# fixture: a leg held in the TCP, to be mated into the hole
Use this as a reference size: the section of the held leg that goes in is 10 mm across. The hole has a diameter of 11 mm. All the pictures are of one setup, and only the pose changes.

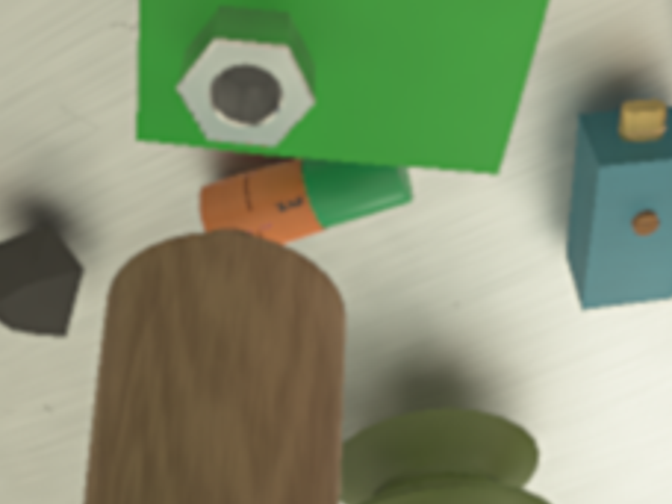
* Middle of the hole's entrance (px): [245, 96]
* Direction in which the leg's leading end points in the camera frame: [-0.03, -0.57, 0.82]
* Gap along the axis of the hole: 35 mm

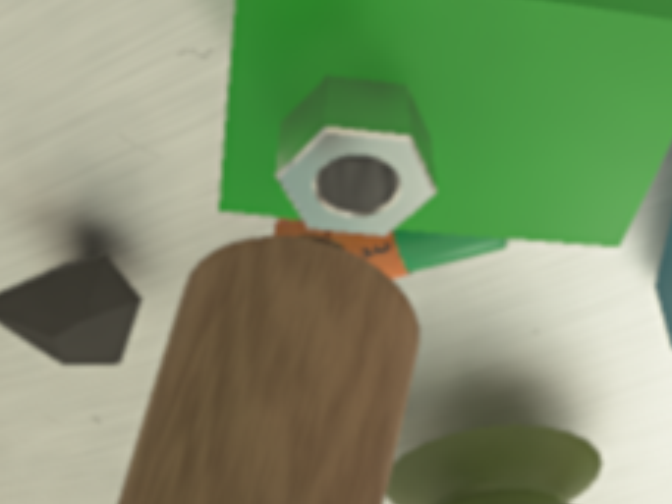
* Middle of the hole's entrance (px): [357, 186]
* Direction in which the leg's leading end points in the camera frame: [0.16, -0.56, 0.81]
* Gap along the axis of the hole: 13 mm

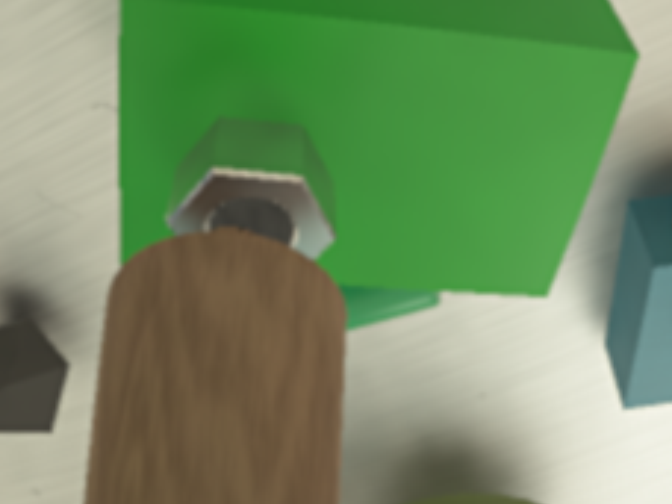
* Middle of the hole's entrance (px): [251, 232]
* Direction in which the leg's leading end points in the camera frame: [-0.02, -0.58, 0.82]
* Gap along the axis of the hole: 3 mm
